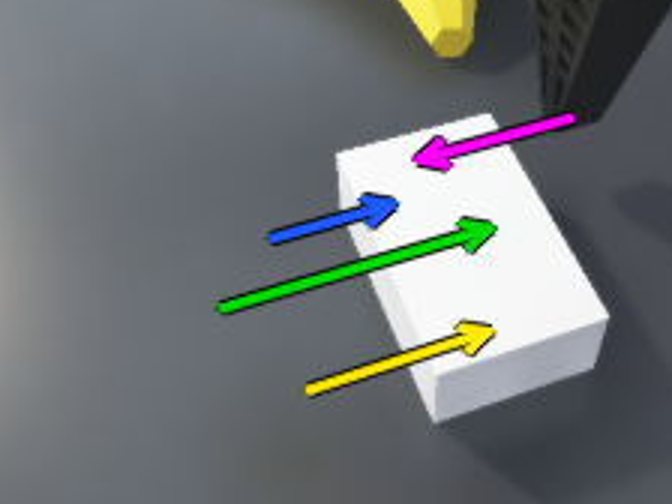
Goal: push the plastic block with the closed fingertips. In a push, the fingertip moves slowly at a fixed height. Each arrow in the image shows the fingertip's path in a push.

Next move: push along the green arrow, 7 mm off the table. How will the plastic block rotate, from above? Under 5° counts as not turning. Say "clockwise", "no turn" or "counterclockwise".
clockwise
